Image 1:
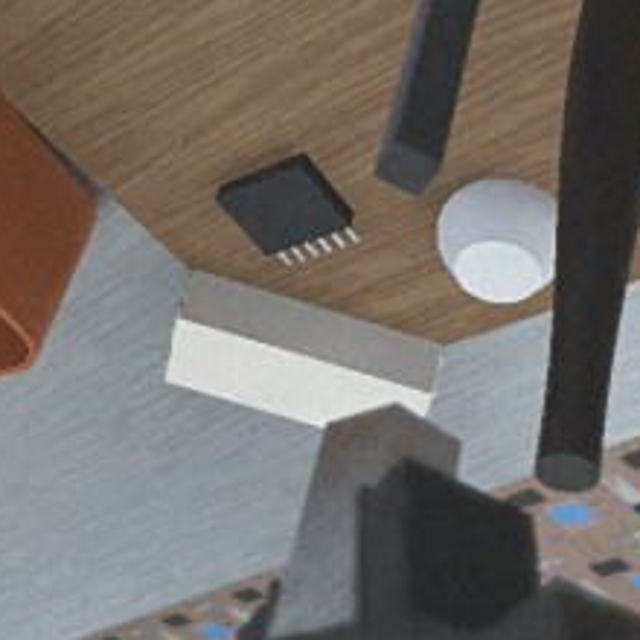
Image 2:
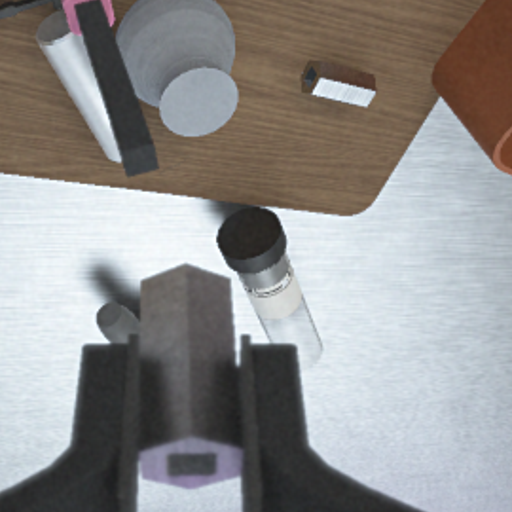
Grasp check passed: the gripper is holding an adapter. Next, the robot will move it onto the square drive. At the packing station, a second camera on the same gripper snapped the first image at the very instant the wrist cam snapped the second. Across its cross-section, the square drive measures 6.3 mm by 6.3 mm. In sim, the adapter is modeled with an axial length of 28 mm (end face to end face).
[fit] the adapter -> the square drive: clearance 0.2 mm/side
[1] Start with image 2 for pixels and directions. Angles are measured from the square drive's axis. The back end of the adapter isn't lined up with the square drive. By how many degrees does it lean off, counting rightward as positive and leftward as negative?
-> -13°
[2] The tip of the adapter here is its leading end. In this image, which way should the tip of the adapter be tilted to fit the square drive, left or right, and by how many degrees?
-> Left, 13 degrees
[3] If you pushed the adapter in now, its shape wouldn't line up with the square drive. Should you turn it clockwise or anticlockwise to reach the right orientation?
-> Turn it anticlockwise.
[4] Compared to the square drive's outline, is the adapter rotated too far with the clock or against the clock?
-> with
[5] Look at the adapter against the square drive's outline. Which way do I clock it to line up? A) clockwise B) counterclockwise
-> B
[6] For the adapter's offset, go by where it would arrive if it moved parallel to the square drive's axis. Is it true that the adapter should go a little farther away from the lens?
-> Yes
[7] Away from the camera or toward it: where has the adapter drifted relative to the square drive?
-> Toward it
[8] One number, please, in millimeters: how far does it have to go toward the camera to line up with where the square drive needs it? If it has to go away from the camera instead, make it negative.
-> -5.6 mm
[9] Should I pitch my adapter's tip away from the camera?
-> Yes.
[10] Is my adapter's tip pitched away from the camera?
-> No.
